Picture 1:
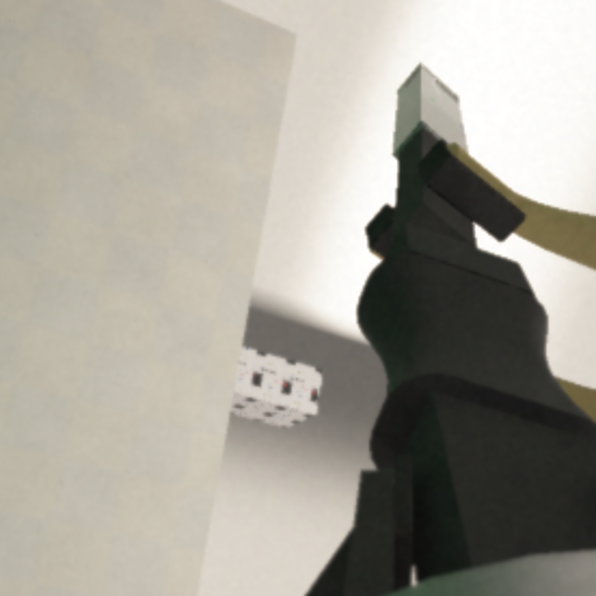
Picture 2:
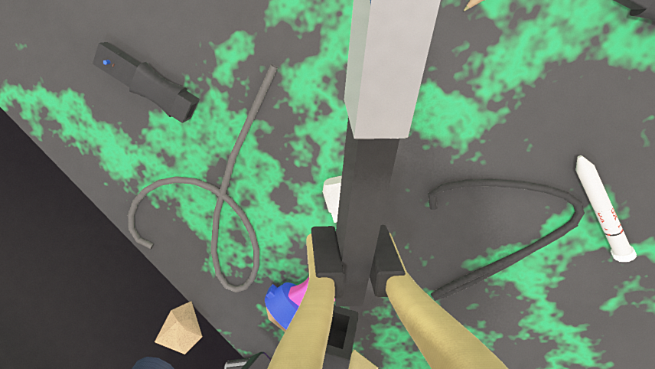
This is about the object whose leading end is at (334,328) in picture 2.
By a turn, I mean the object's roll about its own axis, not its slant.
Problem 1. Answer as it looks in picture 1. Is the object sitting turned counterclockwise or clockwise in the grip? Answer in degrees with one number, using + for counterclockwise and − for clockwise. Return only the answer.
-21
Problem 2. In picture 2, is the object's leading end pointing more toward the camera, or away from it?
Toward
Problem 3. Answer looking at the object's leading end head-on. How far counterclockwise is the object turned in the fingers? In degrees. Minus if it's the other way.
21
